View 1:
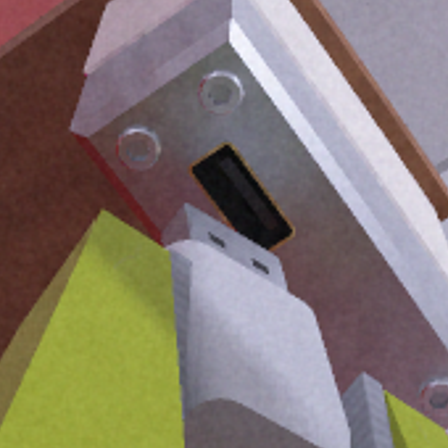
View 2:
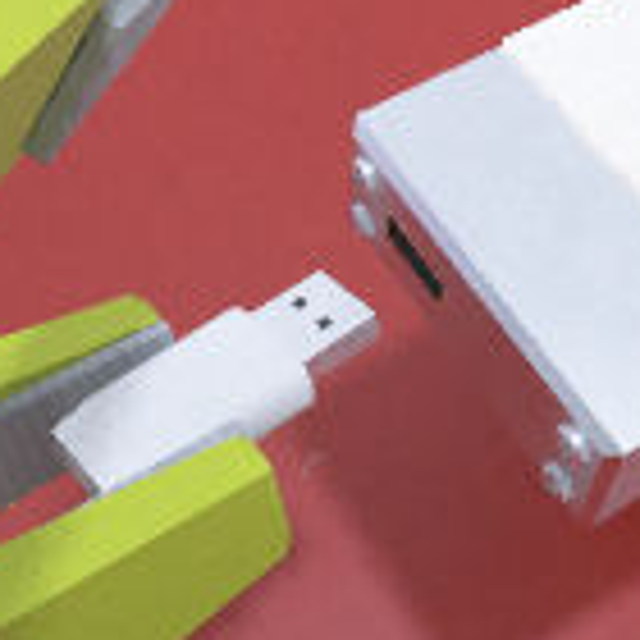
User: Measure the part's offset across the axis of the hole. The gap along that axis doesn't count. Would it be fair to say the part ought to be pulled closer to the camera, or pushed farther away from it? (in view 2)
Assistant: pulled
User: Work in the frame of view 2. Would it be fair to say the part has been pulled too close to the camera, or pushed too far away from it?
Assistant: pushed
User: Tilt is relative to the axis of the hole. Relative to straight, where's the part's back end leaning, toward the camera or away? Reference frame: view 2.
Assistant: It's leaning toward the camera.
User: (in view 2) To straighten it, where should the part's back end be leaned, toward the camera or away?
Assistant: It should be leaned away from the camera.
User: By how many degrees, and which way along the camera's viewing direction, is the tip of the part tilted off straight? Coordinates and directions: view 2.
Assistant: 4.8° away from the camera
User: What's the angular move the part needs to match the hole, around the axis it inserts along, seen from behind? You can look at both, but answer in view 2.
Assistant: 20.2 degrees clockwise
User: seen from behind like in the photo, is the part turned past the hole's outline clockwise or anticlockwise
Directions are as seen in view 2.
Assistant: anticlockwise
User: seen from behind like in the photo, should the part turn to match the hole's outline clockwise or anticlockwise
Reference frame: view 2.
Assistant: clockwise
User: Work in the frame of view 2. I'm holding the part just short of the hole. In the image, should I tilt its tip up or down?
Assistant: Down
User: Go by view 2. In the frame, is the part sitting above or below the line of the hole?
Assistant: Below
